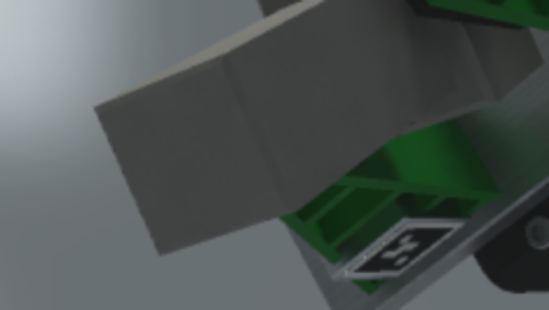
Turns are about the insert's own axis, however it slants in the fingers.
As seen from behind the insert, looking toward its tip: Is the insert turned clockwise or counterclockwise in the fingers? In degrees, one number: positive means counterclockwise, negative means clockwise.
19

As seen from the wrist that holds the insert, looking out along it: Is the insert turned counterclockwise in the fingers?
Yes

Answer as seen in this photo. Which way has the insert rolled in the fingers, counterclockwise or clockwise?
Clockwise
